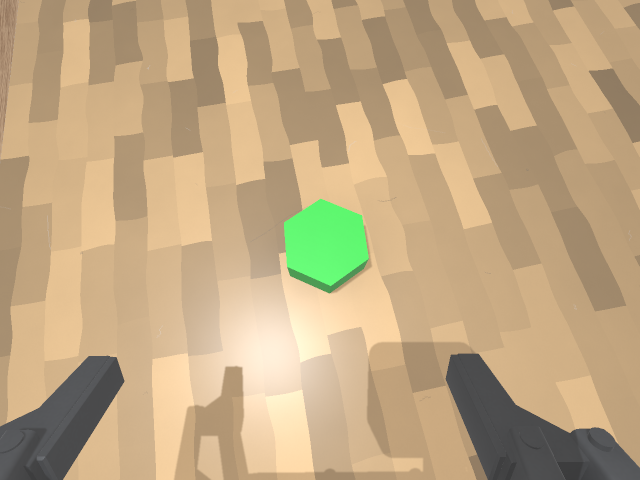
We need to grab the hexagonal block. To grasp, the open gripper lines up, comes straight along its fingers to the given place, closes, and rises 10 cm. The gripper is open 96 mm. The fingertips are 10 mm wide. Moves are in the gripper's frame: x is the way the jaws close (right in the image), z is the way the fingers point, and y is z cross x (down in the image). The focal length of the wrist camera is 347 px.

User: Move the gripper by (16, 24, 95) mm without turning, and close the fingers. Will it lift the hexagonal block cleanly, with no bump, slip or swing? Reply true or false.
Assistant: false

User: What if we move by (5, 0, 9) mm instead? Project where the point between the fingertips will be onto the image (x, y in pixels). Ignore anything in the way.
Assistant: (302, 345)

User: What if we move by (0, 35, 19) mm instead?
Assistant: (293, 397)

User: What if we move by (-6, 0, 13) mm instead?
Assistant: (270, 336)

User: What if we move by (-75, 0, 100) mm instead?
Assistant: (164, 230)
